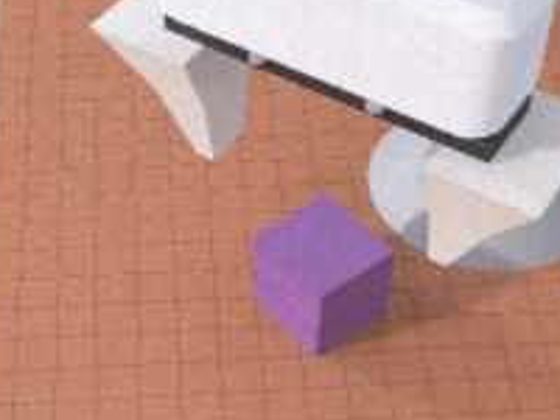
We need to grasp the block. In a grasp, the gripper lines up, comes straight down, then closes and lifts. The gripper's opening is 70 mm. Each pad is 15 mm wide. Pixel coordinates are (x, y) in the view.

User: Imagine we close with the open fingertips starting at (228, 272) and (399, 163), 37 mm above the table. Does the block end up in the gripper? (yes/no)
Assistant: no
